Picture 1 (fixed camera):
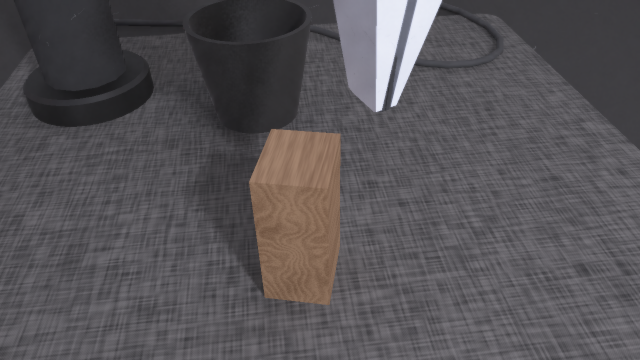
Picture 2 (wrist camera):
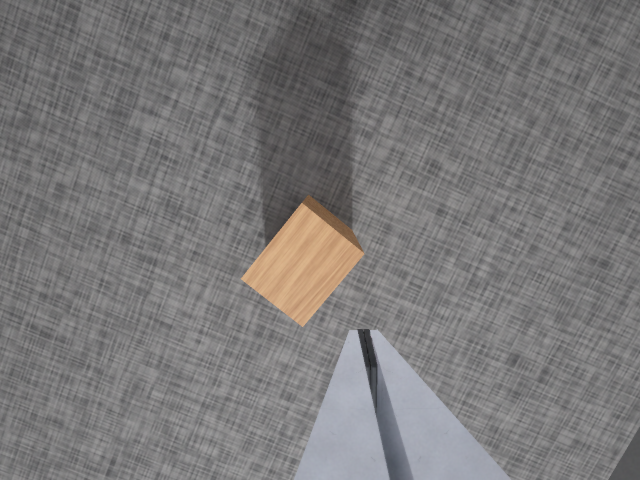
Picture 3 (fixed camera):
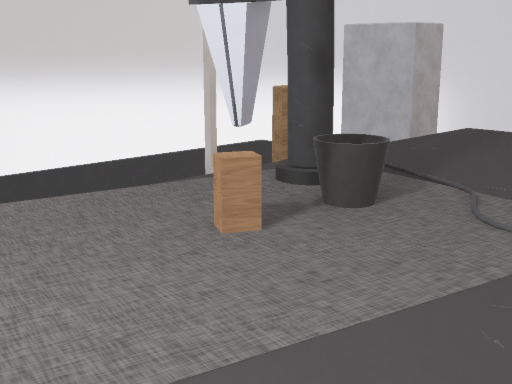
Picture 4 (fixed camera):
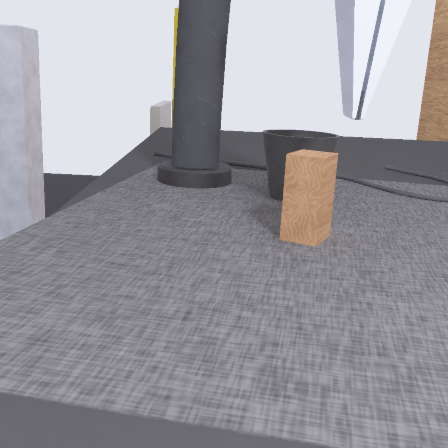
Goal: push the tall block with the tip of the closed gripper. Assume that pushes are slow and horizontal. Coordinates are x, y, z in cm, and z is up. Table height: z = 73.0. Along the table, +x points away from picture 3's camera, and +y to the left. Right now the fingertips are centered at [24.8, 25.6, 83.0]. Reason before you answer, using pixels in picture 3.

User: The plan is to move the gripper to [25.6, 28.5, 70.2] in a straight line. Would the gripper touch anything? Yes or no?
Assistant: Path of the gripper's tip: [242, 124] to [211, 262]
Height above the table: 10.0 cm to -2.8 cm
After 3.9 cm, a finger hits the tall block at [232, 157].
Answer: Yes
